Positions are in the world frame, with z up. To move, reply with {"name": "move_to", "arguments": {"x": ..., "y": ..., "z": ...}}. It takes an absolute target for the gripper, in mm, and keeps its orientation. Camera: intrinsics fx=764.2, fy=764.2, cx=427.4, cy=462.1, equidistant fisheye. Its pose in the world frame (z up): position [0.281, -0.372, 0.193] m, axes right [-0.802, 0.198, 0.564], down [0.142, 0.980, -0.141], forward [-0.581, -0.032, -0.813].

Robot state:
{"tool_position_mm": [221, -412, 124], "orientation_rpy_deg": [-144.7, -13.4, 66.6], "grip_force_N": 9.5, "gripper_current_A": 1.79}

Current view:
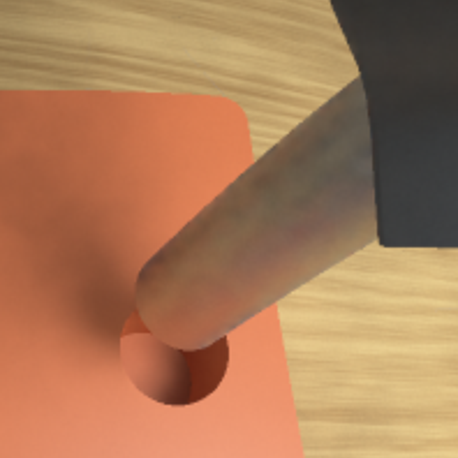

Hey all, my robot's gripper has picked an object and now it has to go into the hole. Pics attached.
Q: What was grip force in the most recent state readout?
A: 9.5 N
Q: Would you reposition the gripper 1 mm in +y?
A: {"name": "move_to", "arguments": {"x": 221, "y": -411, "z": 124}}
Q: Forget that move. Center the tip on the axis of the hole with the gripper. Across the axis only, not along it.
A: {"name": "move_to", "arguments": {"x": 216, "y": -409, "z": 124}}
